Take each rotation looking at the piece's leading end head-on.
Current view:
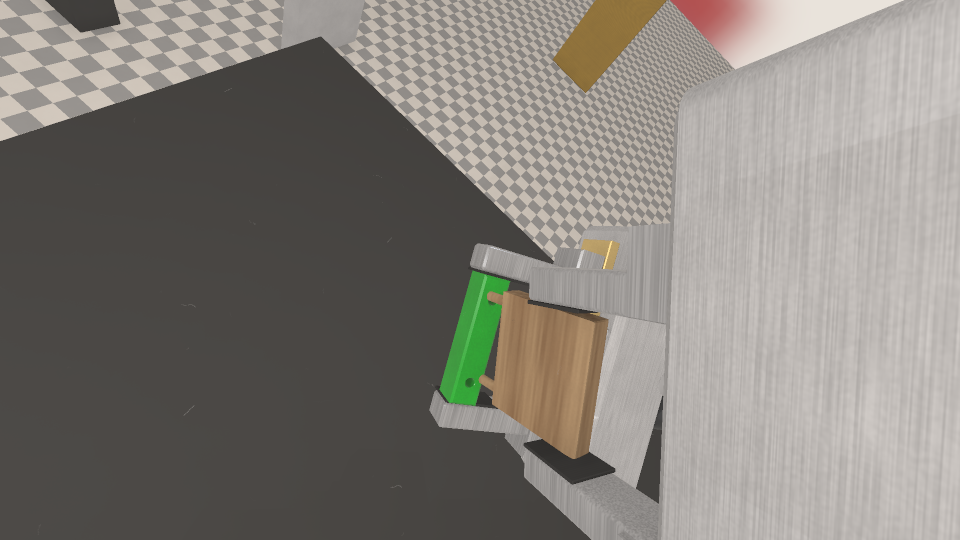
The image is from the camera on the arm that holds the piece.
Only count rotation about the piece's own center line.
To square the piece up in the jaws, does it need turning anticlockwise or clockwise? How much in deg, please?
anticlockwise, 2°
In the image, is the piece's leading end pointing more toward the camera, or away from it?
away
